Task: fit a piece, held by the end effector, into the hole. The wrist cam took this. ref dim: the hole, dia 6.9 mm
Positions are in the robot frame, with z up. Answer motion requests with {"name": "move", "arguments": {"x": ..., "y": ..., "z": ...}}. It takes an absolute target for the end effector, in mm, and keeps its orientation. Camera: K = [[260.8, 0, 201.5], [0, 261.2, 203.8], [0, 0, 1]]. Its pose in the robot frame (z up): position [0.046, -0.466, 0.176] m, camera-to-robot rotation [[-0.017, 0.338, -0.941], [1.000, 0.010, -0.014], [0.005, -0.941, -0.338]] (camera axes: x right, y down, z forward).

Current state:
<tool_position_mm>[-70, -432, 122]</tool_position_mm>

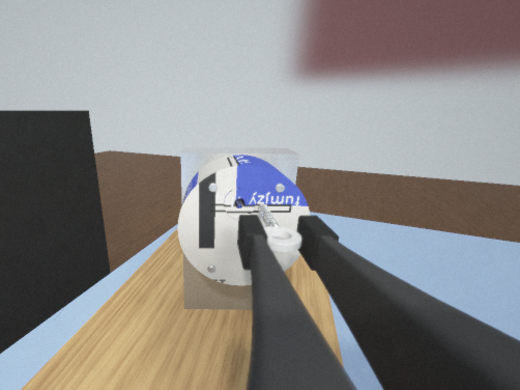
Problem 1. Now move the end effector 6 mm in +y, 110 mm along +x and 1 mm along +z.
{"name": "move", "arguments": {"x": 40, "y": -426, "z": 123}}
